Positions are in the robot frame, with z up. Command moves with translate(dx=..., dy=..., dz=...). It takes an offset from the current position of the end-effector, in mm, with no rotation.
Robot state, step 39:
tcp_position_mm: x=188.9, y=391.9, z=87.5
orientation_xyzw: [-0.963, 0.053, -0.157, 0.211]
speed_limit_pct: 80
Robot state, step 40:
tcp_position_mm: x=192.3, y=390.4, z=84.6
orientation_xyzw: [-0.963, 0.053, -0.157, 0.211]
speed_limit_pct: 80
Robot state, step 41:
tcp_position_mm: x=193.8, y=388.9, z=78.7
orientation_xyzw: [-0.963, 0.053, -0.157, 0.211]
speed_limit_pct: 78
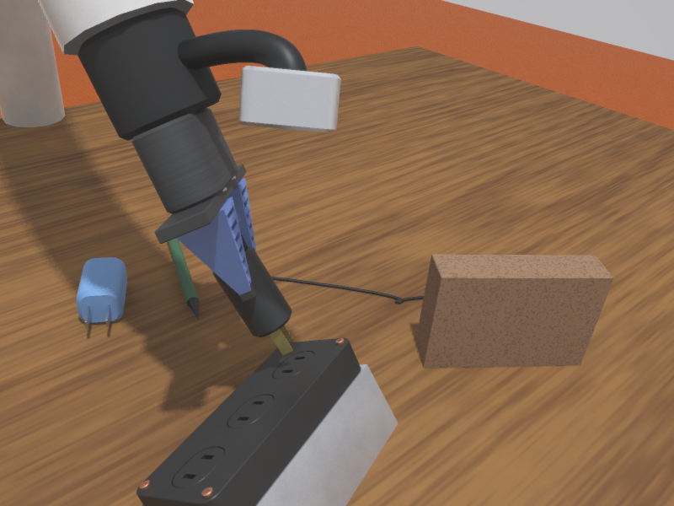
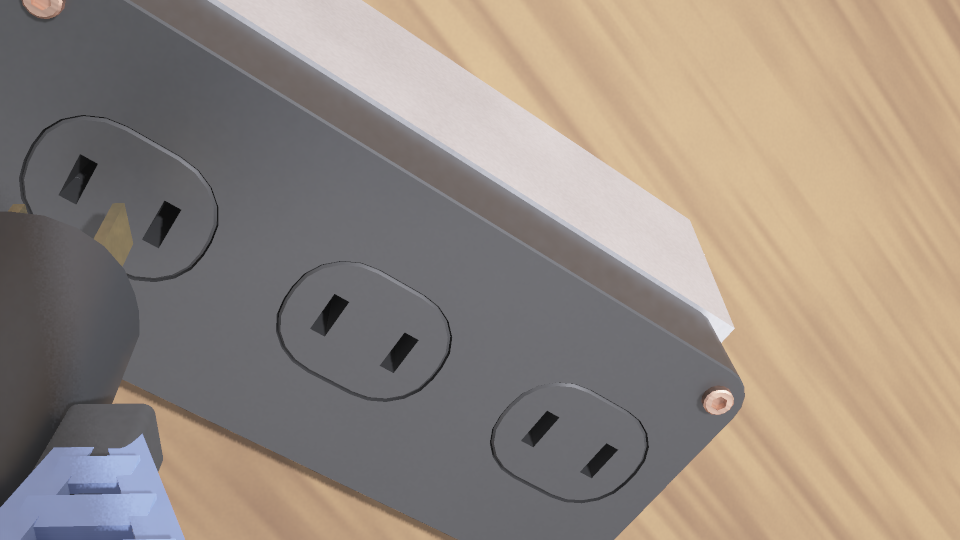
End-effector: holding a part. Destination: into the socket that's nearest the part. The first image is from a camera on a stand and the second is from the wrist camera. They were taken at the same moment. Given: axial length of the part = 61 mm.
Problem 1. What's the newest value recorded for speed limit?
78%
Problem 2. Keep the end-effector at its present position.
translate(dx=0.0, dy=0.0, dz=0.0)
